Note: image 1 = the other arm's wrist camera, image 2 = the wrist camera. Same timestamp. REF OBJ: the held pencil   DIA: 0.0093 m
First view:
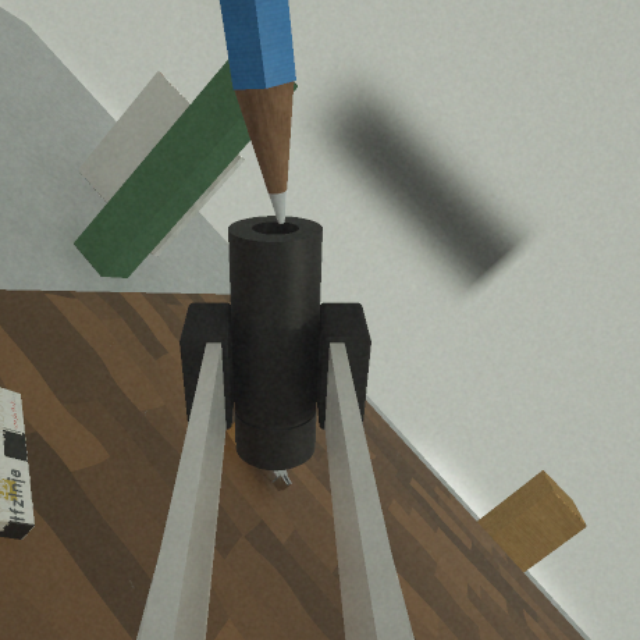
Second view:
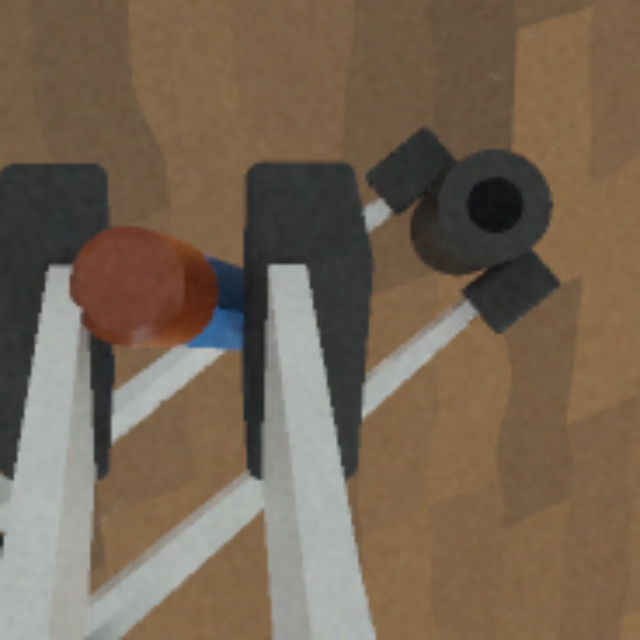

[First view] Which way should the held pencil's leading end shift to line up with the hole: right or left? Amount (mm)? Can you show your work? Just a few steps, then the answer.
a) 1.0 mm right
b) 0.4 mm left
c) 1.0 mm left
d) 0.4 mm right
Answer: Leading end at x=281, y=222, hole at x=275, y=227
Gap along the axis ≈ 10.4 mm
Pushed straight in, it lands at x=281, y=287
Its miss has a component of 5.7 px right
Scale that way ≈ 5.52 px/mm
Offset = 5.7 / 5.52 = 1.0 mm
Answer: c
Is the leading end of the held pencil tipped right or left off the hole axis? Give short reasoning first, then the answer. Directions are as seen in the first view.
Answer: Leading end at x=281, y=222
20 mm back along its center line: x=263, y=79
If it were straight, that would be at x=282, y=75
The difference has a component of 18.7 px left
At about 7.59 px/mm, that's 18.7 / 7.59 = 2.5 mm
Its tail end leans asin(2.5 / 20) = 7° that way, so its leading end points right
Answer: Right
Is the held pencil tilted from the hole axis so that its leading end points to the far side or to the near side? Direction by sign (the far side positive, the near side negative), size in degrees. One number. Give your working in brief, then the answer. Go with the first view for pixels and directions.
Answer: If it were straight, the held pencil would be seen about 75° from end-on
It's seen about 67° from end-on
Its tail end leans 75 - 67 = 8° to the near side, so its leading end points to the far side
Answer: 8
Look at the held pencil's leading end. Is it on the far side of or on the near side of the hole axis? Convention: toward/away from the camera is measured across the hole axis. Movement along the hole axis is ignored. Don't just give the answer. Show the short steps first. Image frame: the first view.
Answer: Leading end at x=281, y=222, hole at x=275, y=227
Gap along the axis ≈ 10.4 mm
Pushed straight in, it lands at x=281, y=287
Its miss has a component of 58.6 px to the near side
Scale that way ≈ 1.74 px/mm
Offset = 58.6 / 1.74 = 33.7 mm
Answer: Near side
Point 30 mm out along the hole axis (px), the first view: x=275, y=70
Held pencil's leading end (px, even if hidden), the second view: x=352, y=330
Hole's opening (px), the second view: x=495, y=205
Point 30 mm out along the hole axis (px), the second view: x=524, y=186
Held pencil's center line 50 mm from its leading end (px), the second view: x=305, y=321
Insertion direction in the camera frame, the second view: [0.09, 0.07, 0.99]
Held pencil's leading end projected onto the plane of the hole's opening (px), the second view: x=349, y=331
